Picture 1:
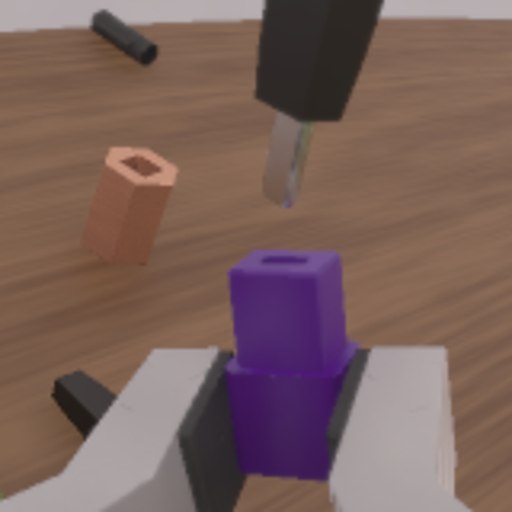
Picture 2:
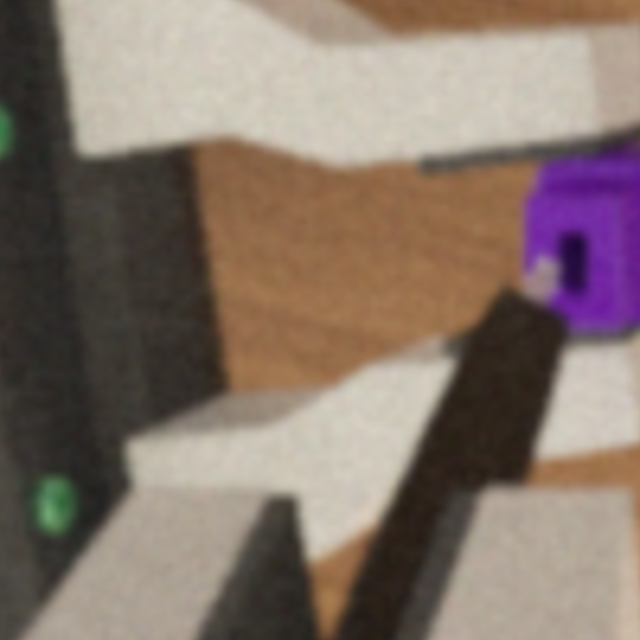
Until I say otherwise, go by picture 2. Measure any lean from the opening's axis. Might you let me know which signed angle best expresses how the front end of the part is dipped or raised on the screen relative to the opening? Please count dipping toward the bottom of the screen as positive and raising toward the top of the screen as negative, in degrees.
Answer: -16°
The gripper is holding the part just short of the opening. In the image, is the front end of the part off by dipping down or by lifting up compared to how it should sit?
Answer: up
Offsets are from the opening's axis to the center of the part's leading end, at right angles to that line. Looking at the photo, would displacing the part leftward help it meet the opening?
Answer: No
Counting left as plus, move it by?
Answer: -1.2 mm
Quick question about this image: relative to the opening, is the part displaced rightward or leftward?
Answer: It's displaced leftward.
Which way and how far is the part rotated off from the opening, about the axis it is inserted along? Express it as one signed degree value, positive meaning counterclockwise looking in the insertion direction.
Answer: -30°
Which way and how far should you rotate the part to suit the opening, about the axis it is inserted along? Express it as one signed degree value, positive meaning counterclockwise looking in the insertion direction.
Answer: +30°
